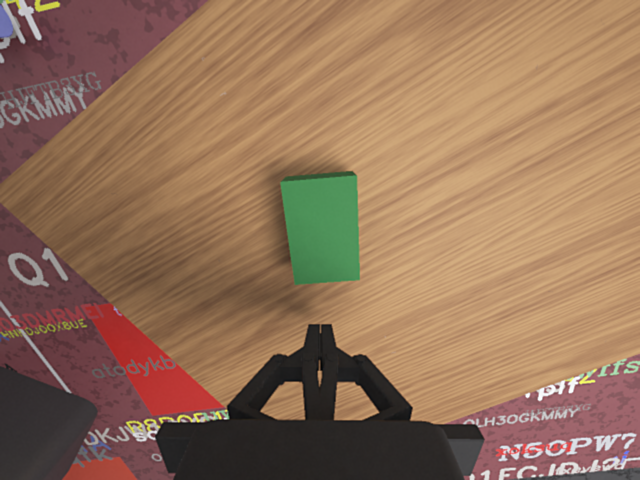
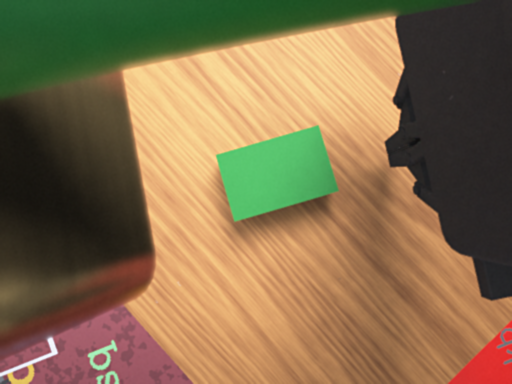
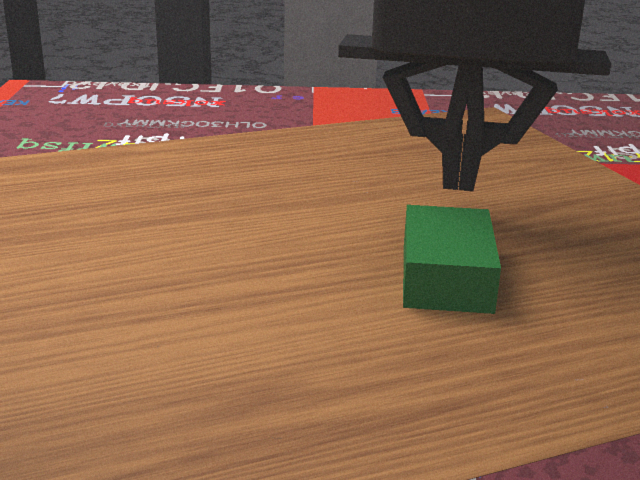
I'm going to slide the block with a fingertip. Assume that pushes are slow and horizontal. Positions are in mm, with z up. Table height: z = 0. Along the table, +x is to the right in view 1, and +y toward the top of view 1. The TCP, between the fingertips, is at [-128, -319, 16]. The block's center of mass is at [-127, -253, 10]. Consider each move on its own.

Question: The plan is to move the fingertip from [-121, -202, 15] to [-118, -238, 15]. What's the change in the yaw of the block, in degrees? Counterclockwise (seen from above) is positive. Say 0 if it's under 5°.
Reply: -7

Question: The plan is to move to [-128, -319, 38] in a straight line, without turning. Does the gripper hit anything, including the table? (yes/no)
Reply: no

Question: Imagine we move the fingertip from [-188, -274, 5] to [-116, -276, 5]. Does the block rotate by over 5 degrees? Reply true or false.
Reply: true

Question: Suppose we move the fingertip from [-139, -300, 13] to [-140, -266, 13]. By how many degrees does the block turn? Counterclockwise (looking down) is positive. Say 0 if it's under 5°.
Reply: -11

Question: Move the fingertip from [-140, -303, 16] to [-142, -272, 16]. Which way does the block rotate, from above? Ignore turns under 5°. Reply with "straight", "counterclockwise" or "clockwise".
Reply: clockwise

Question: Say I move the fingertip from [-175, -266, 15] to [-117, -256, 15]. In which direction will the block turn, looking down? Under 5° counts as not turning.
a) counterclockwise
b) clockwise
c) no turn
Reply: a

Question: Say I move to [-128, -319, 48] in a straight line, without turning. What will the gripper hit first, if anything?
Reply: Nothing

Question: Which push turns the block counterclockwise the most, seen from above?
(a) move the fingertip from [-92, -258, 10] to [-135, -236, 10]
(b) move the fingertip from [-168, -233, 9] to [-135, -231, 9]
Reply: (a)

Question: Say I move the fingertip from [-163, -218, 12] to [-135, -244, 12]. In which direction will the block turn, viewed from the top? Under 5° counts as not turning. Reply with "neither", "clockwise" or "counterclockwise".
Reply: clockwise

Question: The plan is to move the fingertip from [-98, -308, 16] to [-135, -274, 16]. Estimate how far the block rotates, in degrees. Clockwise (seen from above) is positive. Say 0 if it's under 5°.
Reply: 16
